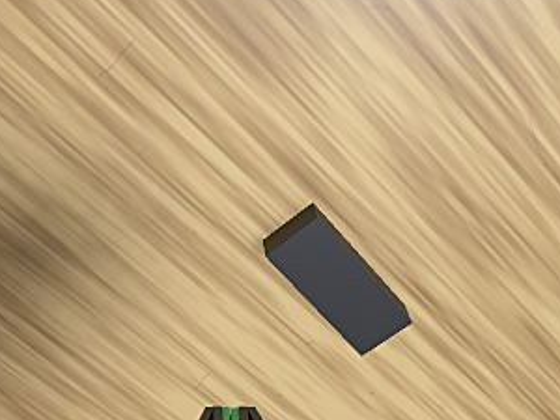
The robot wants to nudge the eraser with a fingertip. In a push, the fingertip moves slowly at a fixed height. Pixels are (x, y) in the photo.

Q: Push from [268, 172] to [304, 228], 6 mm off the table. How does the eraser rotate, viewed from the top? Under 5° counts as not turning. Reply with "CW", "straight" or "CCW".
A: straight
